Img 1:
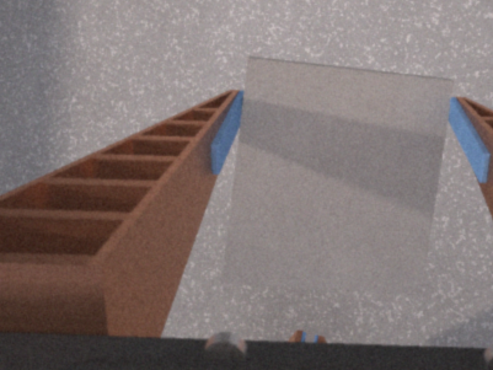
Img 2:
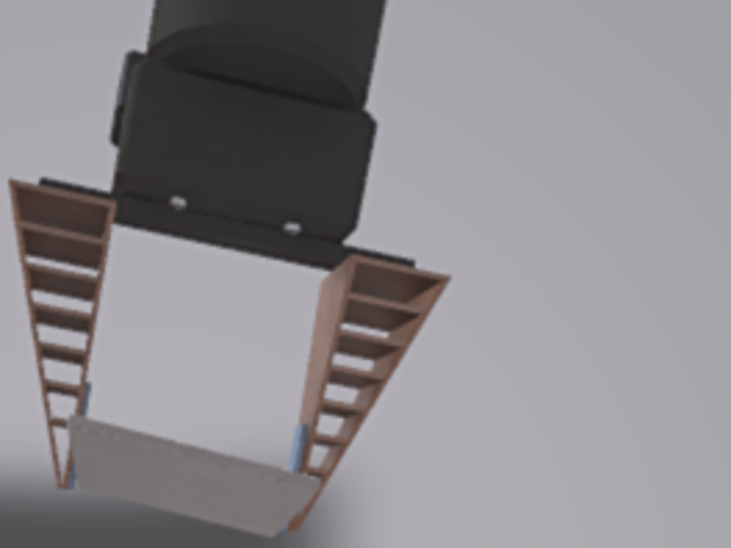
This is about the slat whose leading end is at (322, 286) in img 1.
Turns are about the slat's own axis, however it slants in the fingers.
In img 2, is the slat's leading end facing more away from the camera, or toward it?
Toward
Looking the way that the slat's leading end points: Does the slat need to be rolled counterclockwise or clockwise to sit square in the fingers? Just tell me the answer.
Clockwise
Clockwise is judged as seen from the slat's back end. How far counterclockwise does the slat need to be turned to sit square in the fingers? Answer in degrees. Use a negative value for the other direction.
-5
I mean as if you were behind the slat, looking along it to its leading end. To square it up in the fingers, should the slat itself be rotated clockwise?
Yes
